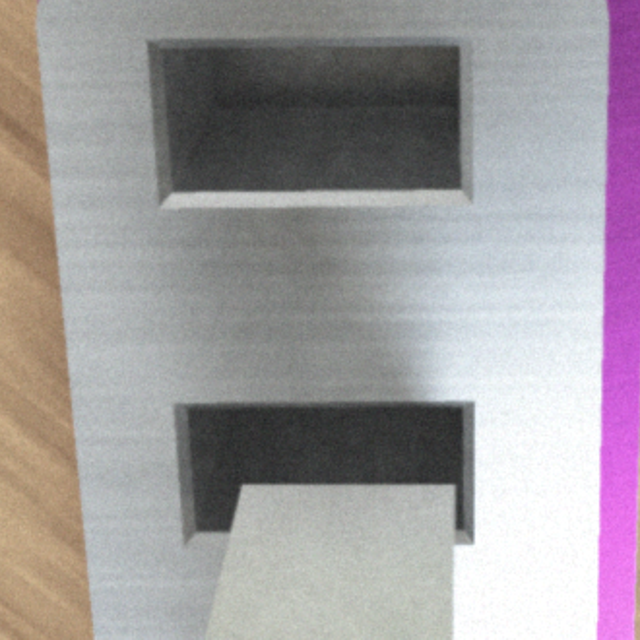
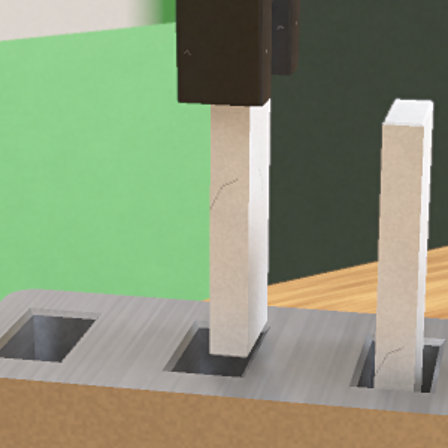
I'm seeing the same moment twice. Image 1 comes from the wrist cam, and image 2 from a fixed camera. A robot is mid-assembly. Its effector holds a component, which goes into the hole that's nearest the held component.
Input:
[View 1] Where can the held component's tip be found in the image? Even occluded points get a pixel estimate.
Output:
(349, 516)
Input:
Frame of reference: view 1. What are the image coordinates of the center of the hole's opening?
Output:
(326, 475)
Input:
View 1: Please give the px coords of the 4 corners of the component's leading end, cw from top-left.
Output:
(247, 486), (449, 486), (449, 545), (250, 545)
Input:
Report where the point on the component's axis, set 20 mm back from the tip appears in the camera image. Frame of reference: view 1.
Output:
(335, 635)
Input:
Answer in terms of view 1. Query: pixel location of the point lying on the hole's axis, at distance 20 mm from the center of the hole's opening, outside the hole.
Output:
(309, 589)
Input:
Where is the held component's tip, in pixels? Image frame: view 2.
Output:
(239, 338)
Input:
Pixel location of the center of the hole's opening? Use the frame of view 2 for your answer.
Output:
(218, 347)
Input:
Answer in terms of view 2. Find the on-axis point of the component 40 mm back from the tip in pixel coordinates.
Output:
(240, 147)
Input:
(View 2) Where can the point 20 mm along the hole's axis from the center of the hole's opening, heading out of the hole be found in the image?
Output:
(218, 253)
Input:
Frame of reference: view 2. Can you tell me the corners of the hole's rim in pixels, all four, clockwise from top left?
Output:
(199, 322), (264, 327), (239, 375), (168, 369)
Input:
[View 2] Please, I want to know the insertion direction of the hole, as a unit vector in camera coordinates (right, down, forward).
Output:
[-0.01, 0.97, 0.26]
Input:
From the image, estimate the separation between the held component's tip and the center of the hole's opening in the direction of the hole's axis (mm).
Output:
1.4 mm
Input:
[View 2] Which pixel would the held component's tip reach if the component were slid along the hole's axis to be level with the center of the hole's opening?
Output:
(238, 345)
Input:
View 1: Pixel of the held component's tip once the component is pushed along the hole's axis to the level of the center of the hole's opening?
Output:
(350, 509)
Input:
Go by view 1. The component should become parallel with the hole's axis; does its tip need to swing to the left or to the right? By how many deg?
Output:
0°
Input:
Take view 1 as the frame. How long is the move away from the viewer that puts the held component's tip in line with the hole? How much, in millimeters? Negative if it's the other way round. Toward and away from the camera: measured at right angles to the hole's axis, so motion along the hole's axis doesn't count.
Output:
-3.4
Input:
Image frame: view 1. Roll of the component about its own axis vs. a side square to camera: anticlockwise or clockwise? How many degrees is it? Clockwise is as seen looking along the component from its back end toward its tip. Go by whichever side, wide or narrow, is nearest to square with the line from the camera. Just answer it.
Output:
anticlockwise, 7°
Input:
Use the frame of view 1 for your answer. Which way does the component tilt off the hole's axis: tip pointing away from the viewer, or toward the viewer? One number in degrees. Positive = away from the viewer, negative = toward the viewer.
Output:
0
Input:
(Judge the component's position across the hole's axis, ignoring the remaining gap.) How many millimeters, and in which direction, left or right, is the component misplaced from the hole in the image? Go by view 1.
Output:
2.8 mm, right
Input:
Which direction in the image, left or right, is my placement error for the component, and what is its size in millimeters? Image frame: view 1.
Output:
Right, 2.8 mm
